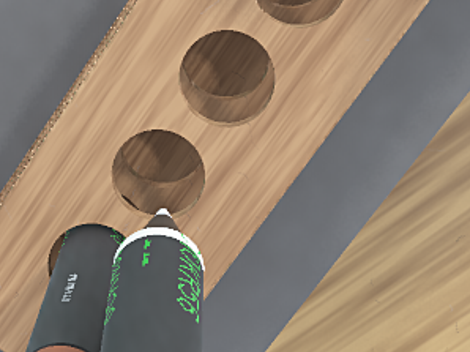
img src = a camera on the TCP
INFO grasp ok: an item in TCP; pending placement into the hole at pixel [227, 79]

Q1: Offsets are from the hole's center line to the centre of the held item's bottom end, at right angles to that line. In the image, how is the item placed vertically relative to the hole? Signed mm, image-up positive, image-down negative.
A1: -14.9 mm

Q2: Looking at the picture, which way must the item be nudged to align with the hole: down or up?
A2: Up

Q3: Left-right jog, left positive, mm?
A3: -9.7 mm

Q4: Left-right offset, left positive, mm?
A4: 9.7 mm

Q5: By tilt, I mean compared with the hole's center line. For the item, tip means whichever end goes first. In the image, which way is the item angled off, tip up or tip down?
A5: Tip up
